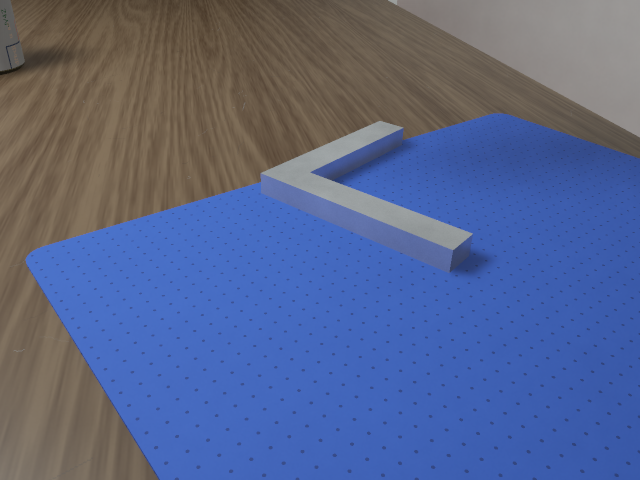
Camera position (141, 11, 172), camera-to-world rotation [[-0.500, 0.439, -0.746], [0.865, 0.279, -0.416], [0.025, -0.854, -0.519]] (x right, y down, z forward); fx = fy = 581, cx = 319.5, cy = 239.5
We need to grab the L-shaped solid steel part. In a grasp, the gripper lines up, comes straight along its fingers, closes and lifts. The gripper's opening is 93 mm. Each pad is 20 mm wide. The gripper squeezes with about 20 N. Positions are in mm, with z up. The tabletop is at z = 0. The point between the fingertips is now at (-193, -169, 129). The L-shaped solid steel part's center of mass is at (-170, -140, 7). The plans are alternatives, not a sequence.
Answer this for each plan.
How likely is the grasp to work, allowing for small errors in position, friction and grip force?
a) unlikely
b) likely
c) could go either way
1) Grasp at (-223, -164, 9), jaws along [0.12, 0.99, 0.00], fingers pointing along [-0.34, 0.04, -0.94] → c
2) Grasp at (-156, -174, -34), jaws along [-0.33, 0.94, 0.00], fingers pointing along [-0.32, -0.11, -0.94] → a
